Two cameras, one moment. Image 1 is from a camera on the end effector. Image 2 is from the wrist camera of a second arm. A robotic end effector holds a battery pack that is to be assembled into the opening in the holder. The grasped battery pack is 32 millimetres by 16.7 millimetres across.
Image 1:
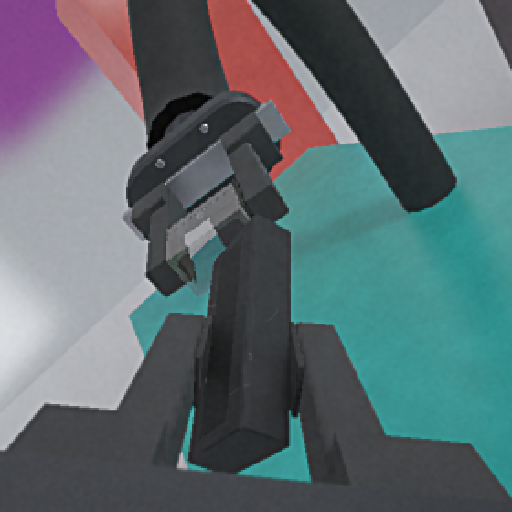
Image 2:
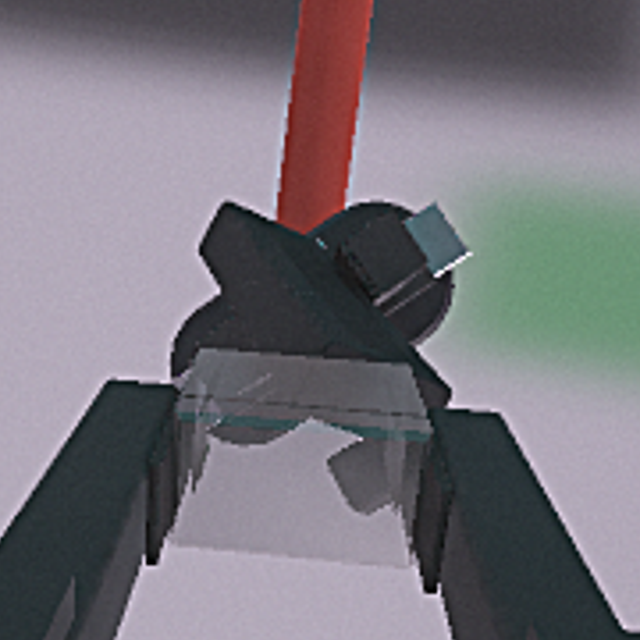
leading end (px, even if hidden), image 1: (250,248)
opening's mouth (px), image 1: (217,255)
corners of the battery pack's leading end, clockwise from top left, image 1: (256,213), (290,232), (245,278), (213,263)
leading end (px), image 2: (374,401)
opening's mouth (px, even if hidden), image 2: (298,415)
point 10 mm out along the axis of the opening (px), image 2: (299,398)
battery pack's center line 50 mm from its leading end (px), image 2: (298,299)
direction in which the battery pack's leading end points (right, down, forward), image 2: [0.22, 0.51, -0.83]
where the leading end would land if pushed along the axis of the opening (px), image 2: (379,427)
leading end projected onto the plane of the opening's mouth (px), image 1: (245,233)
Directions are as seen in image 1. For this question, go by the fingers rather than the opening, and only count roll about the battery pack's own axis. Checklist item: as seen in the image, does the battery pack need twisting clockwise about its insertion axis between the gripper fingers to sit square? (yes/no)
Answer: No
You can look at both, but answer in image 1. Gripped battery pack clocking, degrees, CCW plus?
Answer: -30°
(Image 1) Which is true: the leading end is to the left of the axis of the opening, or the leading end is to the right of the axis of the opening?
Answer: right
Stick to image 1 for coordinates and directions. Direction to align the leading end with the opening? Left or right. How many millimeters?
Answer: left, 13.5 mm
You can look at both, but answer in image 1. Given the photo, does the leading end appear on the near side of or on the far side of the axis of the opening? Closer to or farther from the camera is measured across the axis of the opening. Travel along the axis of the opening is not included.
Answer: near side
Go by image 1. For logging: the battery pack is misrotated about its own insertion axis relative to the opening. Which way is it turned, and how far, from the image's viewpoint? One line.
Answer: counterclockwise 24 degrees
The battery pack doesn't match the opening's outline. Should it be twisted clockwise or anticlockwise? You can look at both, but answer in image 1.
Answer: clockwise
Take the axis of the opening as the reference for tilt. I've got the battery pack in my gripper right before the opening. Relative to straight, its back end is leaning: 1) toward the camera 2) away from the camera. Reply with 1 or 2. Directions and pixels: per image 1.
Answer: 2
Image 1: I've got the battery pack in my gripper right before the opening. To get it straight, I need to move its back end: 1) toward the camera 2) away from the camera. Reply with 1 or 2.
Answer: 1
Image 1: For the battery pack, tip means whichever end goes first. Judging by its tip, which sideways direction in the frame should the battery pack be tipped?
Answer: Left
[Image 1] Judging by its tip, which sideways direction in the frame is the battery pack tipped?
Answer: Right
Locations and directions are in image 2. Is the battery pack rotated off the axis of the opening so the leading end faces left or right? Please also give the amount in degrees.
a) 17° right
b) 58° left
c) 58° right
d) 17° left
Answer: a
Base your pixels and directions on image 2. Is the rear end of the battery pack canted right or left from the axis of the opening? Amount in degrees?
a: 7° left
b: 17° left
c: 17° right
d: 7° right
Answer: b
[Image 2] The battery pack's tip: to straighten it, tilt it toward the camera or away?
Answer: Toward, by 14°.
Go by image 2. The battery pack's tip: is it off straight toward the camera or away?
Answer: Away, by 14°.
